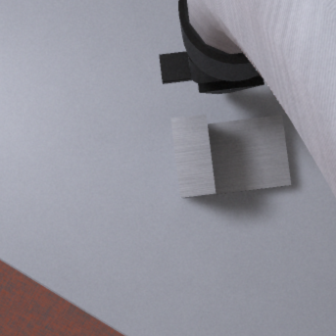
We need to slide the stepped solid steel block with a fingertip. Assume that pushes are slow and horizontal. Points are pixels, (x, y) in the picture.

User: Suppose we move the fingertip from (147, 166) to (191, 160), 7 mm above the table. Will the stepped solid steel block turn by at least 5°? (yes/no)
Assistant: no

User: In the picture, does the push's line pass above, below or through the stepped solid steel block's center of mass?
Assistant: Through it

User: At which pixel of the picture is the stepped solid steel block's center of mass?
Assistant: (214, 157)
